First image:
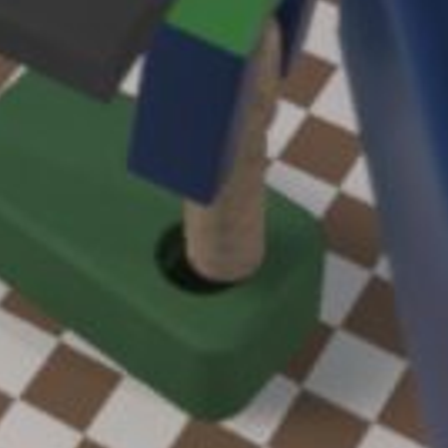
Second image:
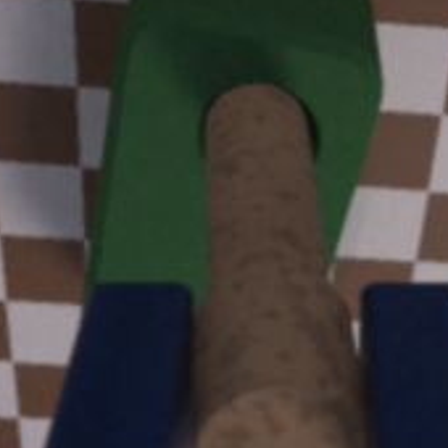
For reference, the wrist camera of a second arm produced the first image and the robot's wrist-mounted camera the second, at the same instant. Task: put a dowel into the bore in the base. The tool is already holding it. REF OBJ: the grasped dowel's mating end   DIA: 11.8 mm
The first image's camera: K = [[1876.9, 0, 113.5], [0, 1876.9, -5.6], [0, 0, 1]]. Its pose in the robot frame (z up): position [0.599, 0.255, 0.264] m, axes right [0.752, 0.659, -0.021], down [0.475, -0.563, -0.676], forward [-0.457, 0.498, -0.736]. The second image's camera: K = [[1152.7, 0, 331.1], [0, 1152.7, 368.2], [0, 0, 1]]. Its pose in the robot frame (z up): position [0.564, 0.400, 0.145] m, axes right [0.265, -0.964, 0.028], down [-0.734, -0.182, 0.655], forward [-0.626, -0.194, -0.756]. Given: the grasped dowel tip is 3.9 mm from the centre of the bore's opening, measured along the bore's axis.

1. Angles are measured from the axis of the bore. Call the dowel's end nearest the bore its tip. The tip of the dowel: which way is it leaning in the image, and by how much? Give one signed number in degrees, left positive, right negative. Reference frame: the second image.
3°
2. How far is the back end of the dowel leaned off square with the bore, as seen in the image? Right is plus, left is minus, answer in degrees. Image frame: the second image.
3°
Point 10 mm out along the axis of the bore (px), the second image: [256, 184]
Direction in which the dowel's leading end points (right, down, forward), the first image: [0.05, 0.63, 0.77]
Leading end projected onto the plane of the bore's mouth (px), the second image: [256, 113]
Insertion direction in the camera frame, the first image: [0.02, 0.68, 0.74]
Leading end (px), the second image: [256, 130]
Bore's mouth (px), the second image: [258, 140]
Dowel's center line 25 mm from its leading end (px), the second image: [266, 255]
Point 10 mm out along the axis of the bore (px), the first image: [204, 216]
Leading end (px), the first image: [225, 247]
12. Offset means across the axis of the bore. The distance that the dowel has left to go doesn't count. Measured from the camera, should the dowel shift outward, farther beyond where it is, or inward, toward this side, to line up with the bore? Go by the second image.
Outward
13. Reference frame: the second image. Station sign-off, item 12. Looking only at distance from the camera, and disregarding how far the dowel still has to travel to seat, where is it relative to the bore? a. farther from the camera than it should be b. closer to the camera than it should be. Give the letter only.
b
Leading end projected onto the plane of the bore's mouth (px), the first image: [224, 262]
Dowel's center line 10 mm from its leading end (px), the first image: [225, 211]
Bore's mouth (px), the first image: [203, 254]
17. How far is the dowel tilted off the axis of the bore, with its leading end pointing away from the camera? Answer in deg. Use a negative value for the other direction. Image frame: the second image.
0
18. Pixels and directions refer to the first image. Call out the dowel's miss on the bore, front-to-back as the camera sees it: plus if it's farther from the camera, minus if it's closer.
-1 mm
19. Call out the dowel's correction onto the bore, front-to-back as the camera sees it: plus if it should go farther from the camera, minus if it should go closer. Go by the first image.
+1 mm
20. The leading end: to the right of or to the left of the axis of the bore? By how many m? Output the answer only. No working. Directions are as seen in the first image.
Right, 0.003 m
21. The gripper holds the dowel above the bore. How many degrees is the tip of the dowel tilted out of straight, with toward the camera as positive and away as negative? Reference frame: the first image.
-3°
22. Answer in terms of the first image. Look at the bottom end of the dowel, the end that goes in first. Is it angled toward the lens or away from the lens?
away
